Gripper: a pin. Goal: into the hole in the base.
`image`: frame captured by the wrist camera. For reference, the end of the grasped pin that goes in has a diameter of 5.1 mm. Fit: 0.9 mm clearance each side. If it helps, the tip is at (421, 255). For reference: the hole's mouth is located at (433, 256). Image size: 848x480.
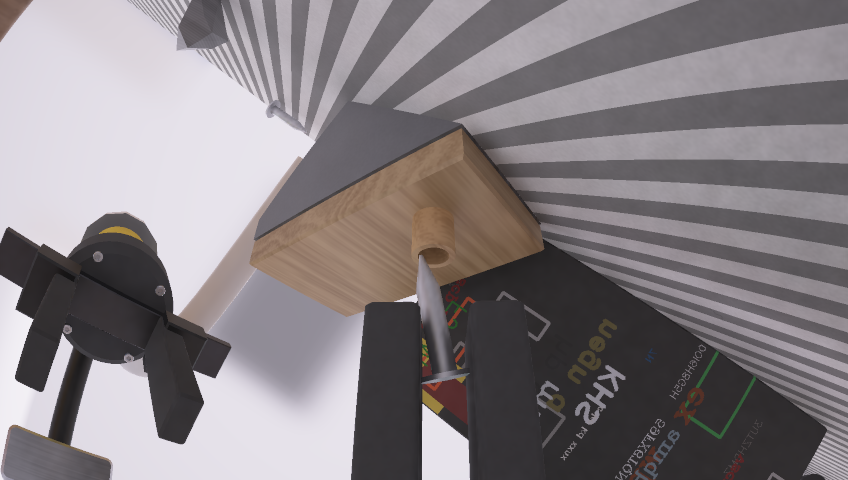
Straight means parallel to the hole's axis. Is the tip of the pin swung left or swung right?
It's swung left.
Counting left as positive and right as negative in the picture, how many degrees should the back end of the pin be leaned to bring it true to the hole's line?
10.9°
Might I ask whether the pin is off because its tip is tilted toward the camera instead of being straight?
Yes
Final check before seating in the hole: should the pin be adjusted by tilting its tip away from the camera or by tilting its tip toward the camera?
It should be adjusted by tilting its tip 12.6° away from the camera.
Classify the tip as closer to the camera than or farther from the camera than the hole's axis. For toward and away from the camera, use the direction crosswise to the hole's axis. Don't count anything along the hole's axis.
closer
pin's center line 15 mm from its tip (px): (434, 322)
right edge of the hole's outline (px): (449, 256)
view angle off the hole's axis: 57.0°
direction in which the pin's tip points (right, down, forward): [-0.19, -0.91, 0.38]
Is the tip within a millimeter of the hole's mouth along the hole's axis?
yes
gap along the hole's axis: 1 mm
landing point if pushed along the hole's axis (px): (421, 253)
